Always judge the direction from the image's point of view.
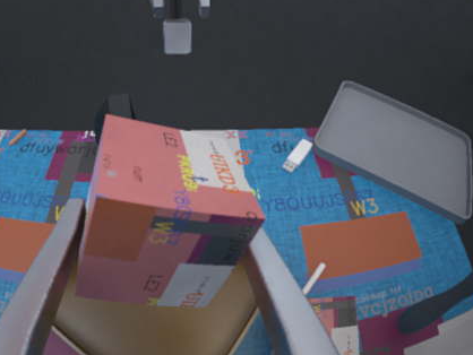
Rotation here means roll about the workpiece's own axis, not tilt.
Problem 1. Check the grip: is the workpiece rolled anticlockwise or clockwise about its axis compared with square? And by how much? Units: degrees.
Clockwise, 16°
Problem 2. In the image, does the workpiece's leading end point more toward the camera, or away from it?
Away
